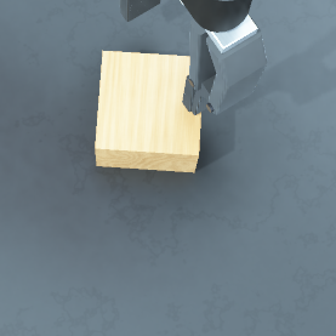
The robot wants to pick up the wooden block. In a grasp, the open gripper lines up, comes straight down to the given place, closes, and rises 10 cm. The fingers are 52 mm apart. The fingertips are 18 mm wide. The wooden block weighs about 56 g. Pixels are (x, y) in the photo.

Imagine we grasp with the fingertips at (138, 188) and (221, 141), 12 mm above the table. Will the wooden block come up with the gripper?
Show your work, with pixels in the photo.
Way in: clear.
The fingers overlap it by 20 mm from their tips.
They meet a corner or a slope.
That's too steep for friction to hold.
Answer: No.
